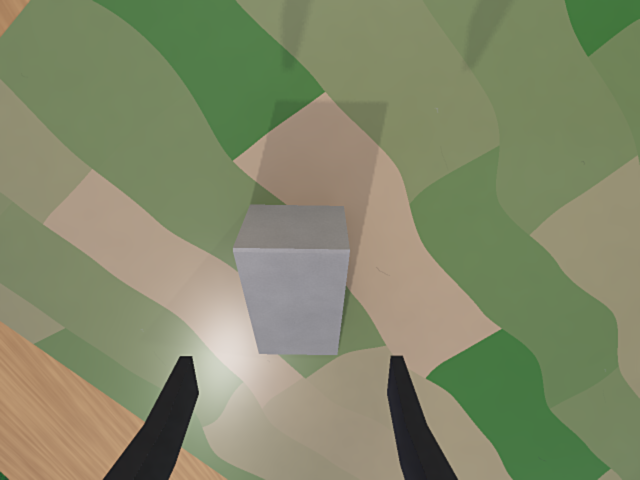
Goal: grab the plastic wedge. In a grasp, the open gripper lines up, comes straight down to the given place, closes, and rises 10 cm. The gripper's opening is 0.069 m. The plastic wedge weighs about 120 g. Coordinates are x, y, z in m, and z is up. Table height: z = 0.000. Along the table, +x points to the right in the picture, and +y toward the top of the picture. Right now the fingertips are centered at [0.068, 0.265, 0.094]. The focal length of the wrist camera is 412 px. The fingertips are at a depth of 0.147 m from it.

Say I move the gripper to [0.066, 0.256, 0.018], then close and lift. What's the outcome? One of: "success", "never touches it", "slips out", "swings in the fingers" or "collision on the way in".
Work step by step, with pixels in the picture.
Open fingertips: [231, 280] and [361, 280]
Their height above the table: 0.018 m
Way in: clear.
The fingers overlap it by 0.019 m from their tips.
Width at the pads: 0.049 m
Once gripped, the pads press on it head-on.
Weight: about 120 g
Center of mass: [296, 278], 0.000 m horizontally from the middle of where it's gripped
The pads can hold that.
Answer: success

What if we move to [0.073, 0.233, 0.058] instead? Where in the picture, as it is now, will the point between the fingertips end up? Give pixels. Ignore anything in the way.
[308, 369]
